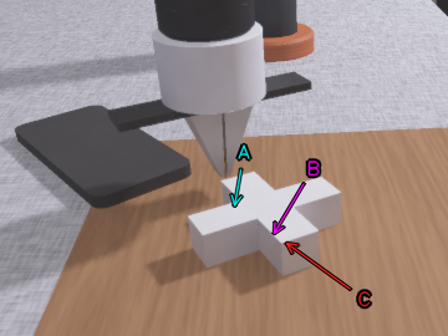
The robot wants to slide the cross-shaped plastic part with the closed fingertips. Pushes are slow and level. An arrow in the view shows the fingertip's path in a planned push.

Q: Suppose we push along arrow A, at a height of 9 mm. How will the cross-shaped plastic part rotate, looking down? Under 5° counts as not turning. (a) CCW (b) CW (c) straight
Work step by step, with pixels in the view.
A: The push goes from (241, 169) to (234, 205).
In the view, it goes mostly down.
The center of mass is at (267, 219).
The push's line passes left of the center of mass.
Pushing down, left of the center of mass, turns it counterclockwise.
Answer: a
